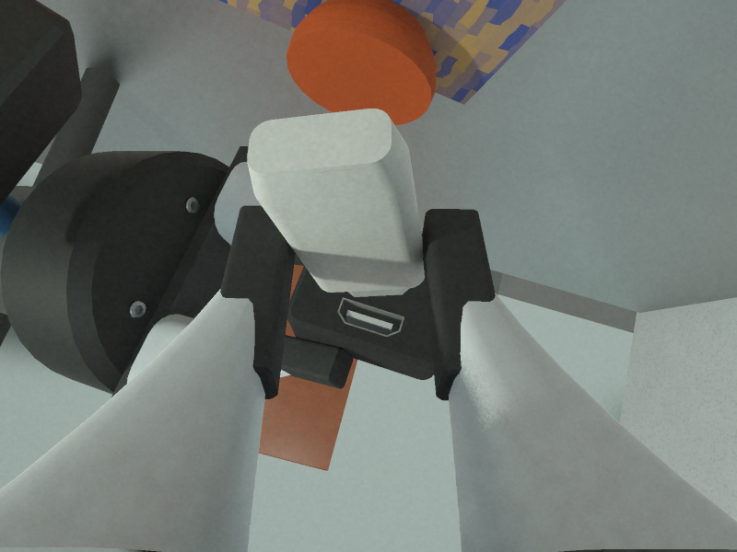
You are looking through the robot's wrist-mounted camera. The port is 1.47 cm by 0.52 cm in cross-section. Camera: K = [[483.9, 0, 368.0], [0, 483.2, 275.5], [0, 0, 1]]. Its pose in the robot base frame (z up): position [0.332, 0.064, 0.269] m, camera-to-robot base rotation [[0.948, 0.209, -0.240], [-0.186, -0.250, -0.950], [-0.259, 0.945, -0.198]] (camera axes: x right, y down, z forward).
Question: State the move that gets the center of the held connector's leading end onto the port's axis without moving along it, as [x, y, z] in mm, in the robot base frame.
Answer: [-0.7, 0.5, 2.3]
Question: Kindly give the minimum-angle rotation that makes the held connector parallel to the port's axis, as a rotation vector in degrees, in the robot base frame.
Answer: [-2, -2, -11]
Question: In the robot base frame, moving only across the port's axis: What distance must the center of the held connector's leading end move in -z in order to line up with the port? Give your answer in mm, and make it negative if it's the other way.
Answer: -2
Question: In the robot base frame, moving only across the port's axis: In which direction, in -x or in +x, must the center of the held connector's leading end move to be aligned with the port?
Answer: -x
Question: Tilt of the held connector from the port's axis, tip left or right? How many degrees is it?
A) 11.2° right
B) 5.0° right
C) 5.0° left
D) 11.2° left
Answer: A
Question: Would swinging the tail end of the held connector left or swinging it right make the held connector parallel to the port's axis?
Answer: Right
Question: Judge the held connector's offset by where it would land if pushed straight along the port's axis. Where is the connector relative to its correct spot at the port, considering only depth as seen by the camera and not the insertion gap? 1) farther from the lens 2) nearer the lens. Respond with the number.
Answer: 1
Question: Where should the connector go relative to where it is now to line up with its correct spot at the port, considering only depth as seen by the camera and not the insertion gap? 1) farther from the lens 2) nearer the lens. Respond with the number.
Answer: 2
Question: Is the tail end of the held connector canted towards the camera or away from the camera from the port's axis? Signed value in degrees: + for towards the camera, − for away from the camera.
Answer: 0.0
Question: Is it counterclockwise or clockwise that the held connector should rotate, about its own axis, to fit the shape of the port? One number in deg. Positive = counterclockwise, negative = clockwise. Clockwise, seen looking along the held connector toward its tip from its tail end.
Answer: -17.5
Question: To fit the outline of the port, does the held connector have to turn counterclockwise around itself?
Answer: No
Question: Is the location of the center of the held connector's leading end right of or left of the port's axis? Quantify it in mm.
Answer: 1 mm right
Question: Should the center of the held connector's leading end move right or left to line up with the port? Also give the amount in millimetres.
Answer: 1 mm left
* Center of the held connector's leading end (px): (378, 286)
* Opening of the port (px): (369, 318)
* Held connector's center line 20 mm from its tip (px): (360, 242)
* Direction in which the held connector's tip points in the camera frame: [0.17, 0.38, 0.91]
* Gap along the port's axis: 16 mm
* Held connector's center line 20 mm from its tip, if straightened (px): (383, 244)
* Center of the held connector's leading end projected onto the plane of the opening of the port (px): (375, 310)
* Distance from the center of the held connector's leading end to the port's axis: 3 mm
